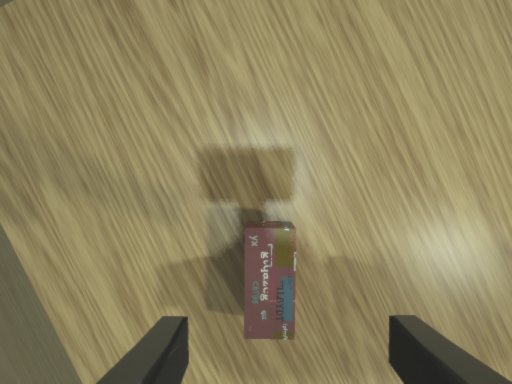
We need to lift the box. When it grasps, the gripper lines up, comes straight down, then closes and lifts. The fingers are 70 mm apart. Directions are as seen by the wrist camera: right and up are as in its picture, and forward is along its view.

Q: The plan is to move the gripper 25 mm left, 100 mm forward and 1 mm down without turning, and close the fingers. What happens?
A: A finger hits the box on the way in.

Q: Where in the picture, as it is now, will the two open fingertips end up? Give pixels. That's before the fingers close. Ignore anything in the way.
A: (181, 272) and (288, 271)

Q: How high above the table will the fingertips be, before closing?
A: 17 mm
